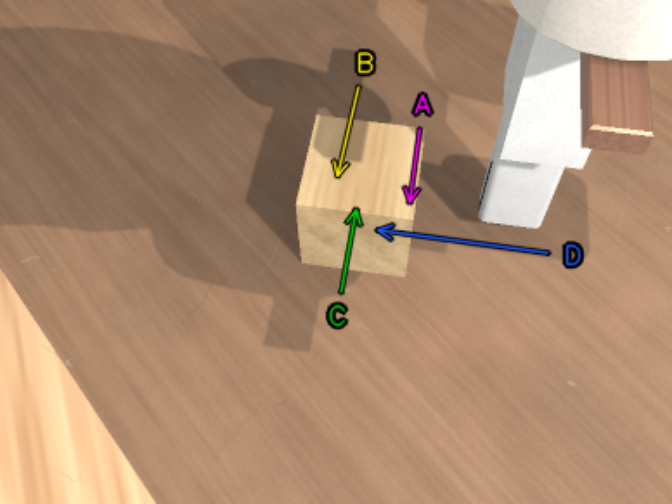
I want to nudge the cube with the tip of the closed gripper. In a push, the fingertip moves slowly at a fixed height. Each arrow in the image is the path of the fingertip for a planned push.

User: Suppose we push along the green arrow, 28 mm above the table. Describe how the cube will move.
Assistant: It slides along with almost no turn.
